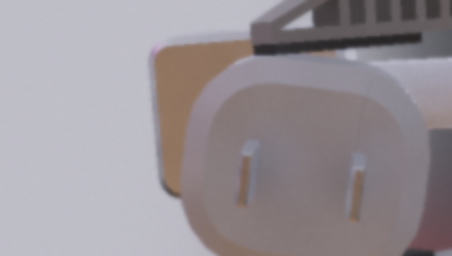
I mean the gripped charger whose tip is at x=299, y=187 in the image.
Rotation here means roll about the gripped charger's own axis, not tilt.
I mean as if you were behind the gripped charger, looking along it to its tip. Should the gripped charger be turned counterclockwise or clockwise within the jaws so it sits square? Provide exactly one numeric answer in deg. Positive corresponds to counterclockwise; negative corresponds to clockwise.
-11

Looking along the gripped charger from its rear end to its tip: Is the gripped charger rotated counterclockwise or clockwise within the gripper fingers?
counterclockwise

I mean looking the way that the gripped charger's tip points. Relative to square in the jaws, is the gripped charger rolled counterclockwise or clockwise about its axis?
counterclockwise

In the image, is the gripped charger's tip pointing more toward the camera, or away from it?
toward

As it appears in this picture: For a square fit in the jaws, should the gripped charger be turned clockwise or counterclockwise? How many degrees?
counterclockwise, 11°
